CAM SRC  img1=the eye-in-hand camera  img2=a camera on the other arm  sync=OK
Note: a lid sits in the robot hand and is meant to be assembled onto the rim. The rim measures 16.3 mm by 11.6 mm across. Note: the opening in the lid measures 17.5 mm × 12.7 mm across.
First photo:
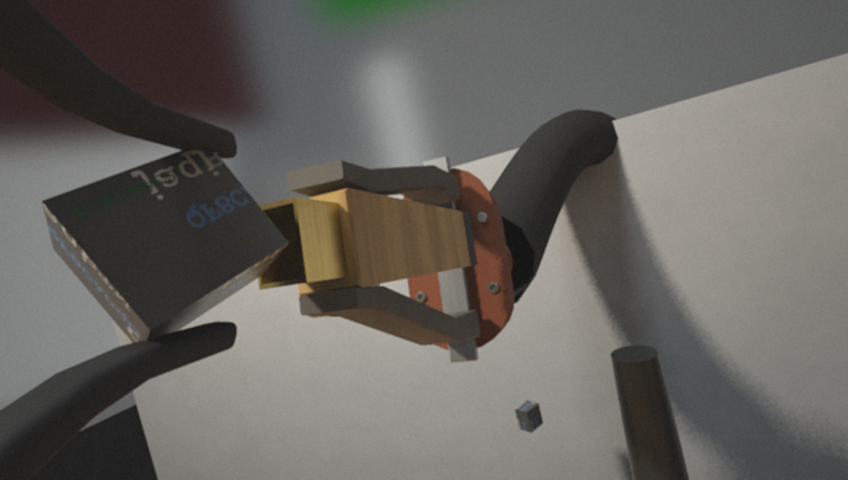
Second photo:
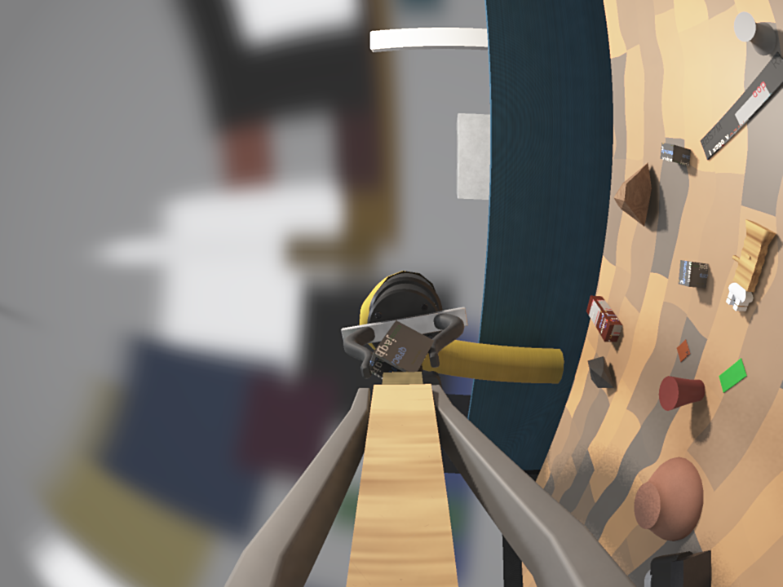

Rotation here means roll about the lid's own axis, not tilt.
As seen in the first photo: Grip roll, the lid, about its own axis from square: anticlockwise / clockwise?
Anticlockwise
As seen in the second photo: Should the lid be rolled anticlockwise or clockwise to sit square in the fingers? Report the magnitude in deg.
26° anticlockwise
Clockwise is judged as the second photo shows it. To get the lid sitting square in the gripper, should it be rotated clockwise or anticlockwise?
Anticlockwise
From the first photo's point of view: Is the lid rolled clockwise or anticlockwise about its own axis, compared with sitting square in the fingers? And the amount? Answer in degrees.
26° anticlockwise
